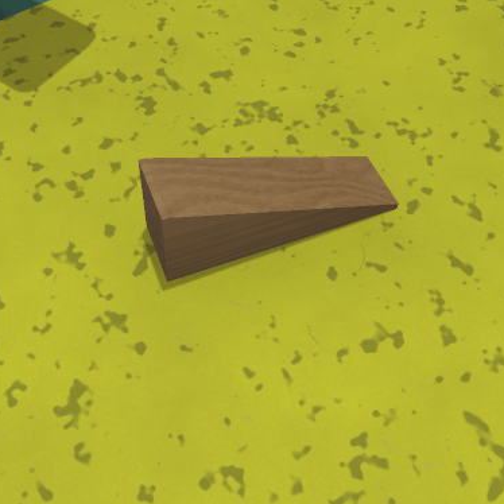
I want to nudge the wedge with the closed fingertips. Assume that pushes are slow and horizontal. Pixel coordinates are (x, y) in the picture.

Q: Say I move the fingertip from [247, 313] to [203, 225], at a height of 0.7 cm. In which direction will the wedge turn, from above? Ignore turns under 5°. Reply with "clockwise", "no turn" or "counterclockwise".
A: clockwise
